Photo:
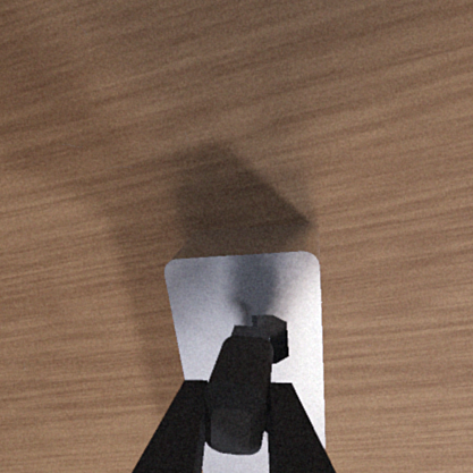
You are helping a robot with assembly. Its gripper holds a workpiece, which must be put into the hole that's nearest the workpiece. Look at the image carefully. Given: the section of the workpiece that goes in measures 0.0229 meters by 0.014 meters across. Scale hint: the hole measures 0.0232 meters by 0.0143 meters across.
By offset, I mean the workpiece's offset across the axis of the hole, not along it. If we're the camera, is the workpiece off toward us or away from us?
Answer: away from us
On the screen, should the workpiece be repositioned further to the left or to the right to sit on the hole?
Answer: It should be repositioned further to the right.
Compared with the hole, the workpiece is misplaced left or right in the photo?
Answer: Left
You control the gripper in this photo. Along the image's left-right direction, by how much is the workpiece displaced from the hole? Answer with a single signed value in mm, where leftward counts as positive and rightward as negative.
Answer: +6.9 mm
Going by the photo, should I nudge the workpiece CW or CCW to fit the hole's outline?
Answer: Nudge it 8° CCW.
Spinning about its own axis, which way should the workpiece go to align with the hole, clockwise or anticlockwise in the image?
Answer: It should go anticlockwise.
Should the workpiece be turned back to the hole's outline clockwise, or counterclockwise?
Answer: counterclockwise
